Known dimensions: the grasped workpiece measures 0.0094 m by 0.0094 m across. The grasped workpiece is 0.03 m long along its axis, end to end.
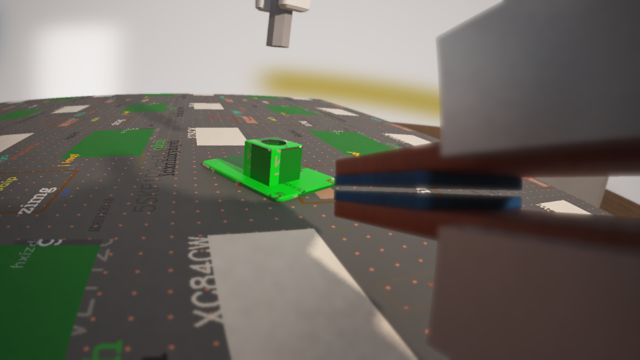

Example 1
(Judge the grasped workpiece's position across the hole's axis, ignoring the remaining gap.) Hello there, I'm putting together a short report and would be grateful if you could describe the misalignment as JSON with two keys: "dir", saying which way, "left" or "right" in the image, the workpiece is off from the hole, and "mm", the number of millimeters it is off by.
{"dir": "left", "mm": 2.0}
